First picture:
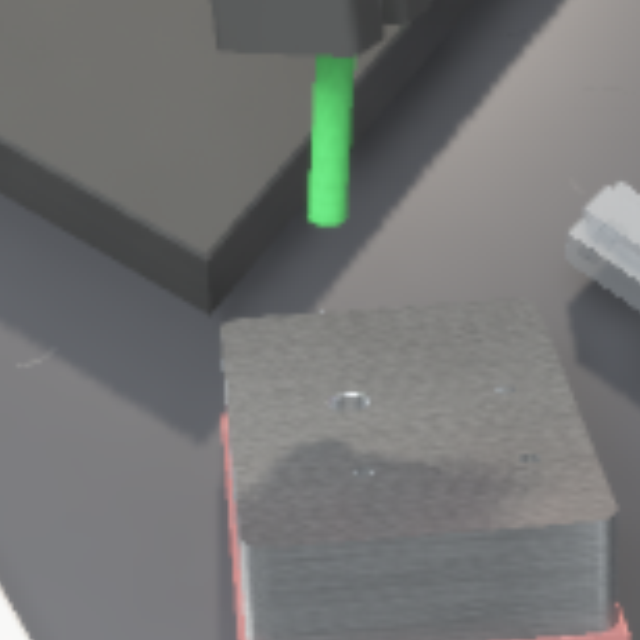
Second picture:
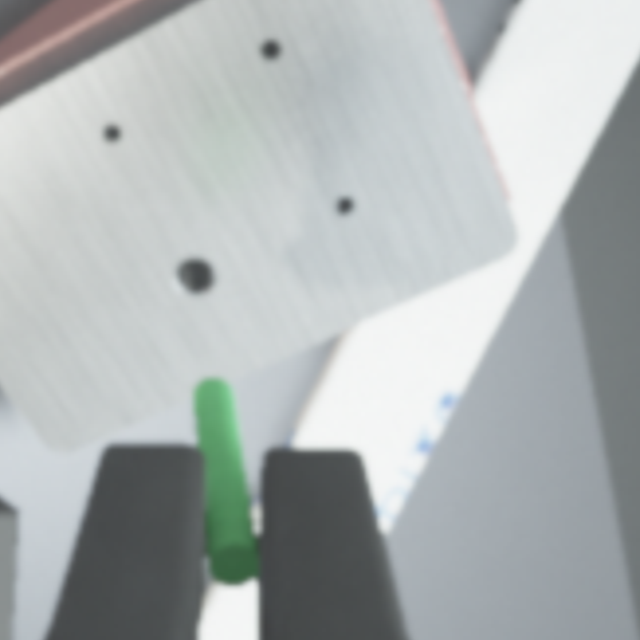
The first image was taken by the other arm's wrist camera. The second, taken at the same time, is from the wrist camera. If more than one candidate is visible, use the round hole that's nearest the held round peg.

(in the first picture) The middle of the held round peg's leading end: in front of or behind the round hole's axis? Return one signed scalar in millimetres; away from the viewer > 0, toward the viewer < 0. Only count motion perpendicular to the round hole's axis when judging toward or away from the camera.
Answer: -1.8

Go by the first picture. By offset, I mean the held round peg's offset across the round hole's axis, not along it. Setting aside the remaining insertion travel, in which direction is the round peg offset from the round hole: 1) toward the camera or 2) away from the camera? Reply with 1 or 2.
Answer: 1

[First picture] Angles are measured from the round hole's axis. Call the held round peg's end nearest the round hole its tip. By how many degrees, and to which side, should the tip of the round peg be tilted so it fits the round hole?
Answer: 5° to the right

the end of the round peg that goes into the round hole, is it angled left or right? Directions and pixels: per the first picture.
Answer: left

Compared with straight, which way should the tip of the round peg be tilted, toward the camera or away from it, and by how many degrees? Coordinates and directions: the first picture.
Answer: Toward the camera, 6°

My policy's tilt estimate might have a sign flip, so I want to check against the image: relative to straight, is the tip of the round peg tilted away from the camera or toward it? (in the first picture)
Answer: The tip is tilted away from the camera.

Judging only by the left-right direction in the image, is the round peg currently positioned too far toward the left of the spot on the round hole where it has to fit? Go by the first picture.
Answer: Yes
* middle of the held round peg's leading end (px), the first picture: (327, 217)
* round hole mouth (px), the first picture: (349, 402)
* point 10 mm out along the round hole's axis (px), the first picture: (345, 326)
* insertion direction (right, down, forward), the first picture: [0.03, 0.94, 0.33]
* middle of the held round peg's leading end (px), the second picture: (212, 395)
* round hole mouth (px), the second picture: (194, 277)
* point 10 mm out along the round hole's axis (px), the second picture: (193, 319)
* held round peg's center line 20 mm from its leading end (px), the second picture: (224, 489)
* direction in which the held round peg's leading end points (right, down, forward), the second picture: [-0.06, -0.56, 0.83]
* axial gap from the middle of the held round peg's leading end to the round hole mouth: 24.8 mm
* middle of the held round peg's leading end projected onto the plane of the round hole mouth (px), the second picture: (214, 282)
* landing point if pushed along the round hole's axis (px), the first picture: (336, 408)
